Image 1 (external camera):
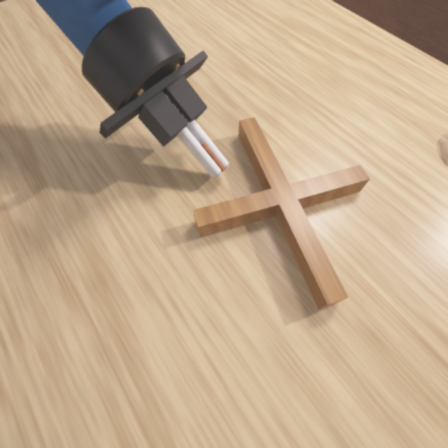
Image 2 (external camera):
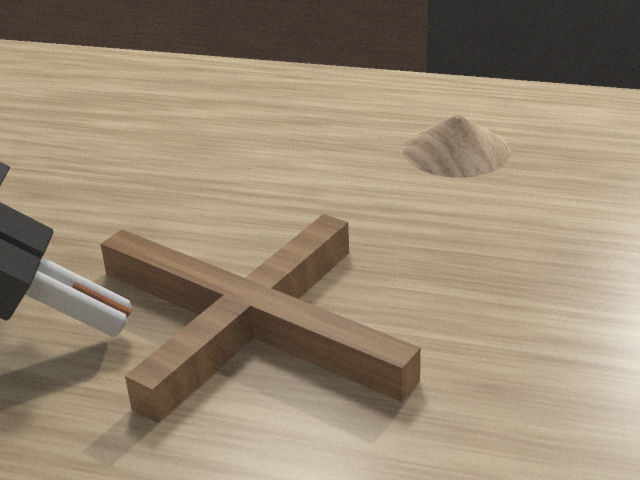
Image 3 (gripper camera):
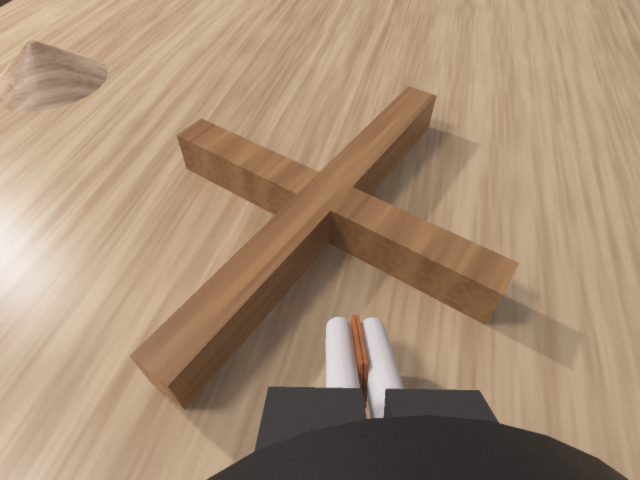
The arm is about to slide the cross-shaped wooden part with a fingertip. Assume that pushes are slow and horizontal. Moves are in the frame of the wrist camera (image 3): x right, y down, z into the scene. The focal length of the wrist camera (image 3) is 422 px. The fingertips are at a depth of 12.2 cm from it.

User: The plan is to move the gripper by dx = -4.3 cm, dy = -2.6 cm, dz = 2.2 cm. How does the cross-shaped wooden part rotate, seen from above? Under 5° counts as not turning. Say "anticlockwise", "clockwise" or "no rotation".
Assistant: clockwise
